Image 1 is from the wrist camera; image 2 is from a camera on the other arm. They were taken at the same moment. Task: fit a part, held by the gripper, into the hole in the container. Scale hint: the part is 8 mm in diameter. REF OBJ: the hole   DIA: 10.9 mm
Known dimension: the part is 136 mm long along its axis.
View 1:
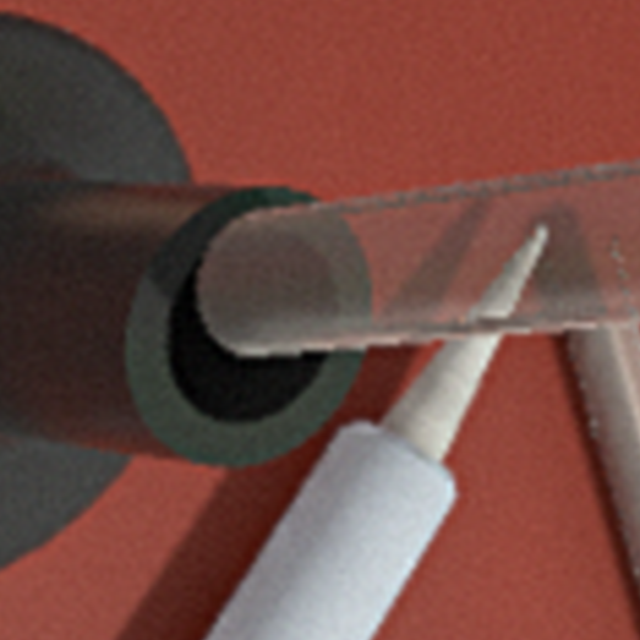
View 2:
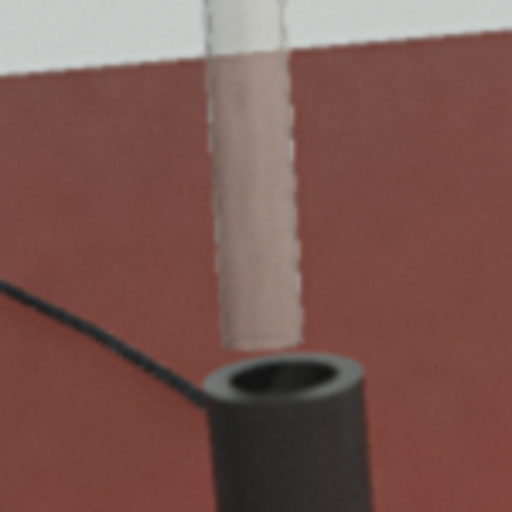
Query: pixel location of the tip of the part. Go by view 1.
[261, 282]
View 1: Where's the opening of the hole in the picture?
[253, 324]
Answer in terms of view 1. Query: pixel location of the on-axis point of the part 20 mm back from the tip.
[471, 259]
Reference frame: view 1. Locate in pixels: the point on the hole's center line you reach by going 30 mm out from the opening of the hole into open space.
[552, 350]
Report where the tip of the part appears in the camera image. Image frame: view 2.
[262, 342]
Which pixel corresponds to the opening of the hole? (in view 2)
[283, 376]
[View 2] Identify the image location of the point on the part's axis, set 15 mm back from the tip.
[254, 190]
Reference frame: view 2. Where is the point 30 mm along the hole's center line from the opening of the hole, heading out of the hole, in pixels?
[257, 72]
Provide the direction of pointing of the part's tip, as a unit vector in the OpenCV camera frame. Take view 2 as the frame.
[0.04, 0.99, 0.15]
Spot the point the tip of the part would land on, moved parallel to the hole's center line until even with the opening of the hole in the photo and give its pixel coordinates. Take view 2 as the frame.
[264, 371]
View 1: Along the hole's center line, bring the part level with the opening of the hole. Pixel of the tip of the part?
[234, 280]
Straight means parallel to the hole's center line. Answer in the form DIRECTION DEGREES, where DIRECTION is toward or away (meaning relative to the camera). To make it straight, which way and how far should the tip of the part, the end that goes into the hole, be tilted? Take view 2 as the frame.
away 5
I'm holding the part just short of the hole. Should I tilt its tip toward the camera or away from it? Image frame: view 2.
Away from the camera.
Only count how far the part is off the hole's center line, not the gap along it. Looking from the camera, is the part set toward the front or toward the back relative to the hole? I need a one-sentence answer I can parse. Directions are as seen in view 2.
It is set toward the back.
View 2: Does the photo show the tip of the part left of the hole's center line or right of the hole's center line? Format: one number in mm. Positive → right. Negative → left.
-1.8
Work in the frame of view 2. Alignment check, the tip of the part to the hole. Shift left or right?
Right
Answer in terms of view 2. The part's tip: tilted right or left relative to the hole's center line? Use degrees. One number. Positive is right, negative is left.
-2
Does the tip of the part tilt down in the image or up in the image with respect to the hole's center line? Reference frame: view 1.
Down
